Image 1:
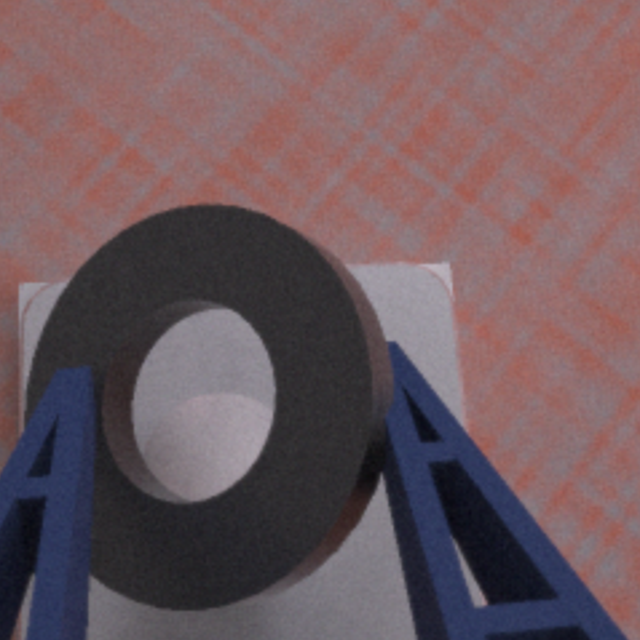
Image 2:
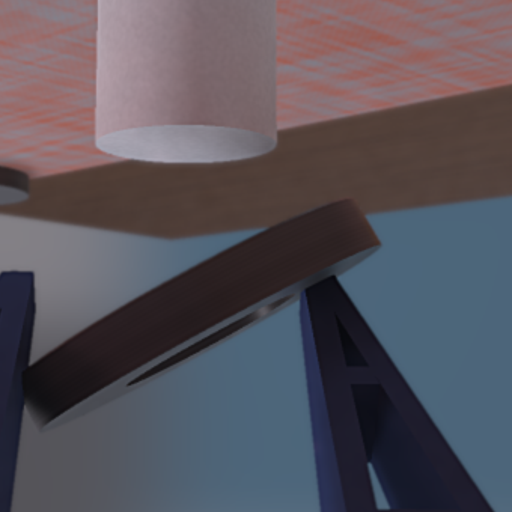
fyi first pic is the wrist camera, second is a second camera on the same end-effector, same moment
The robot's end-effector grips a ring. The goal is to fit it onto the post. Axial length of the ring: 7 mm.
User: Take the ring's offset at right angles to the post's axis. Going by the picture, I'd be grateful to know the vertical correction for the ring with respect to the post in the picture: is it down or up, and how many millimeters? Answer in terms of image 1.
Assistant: Down, 7.4 mm
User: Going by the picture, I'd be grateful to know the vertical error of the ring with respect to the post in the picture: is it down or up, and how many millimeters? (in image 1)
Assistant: Up, 7.4 mm
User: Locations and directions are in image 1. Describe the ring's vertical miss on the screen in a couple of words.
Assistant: Too far up
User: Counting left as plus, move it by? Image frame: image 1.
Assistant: -0.8 mm
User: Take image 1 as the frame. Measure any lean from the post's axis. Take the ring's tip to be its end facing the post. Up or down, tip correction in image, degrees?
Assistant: Down 3°
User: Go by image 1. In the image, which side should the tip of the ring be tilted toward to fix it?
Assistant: Left
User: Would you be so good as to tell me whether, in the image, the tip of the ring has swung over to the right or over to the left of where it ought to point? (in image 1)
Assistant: It has swung 29° over to the right.
